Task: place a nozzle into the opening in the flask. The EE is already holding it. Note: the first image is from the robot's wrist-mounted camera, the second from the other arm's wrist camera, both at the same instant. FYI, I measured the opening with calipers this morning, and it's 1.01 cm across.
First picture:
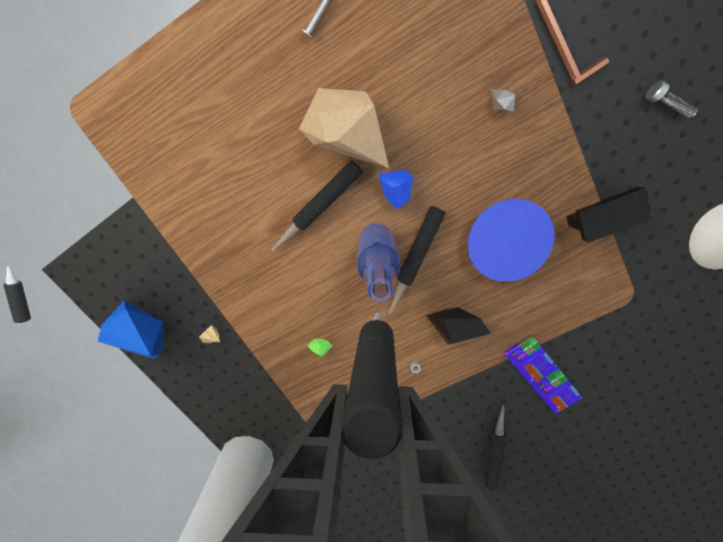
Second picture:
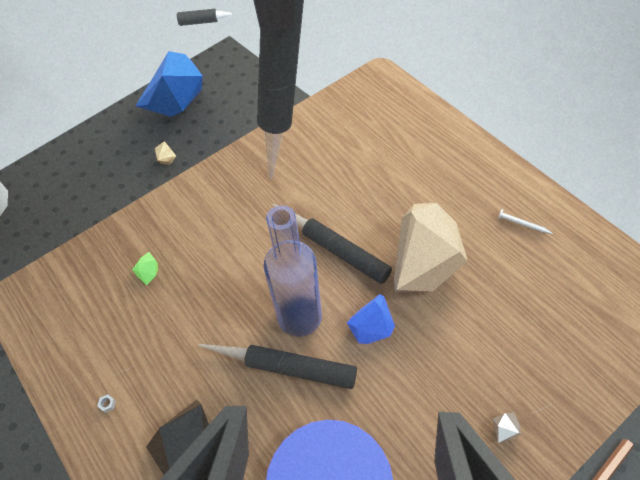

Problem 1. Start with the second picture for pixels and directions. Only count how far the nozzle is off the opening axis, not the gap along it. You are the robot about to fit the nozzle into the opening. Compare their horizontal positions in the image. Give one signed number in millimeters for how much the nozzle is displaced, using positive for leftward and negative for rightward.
+1.2 mm

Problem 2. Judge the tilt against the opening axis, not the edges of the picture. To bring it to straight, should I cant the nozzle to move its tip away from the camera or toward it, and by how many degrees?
Tip away from the camera, 2°

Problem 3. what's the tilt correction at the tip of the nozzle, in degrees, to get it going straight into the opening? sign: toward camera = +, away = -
-2°

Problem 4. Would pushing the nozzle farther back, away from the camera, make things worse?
Yes

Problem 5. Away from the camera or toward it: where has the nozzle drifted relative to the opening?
Away from it

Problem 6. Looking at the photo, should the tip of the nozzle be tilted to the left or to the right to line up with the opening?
To the right.
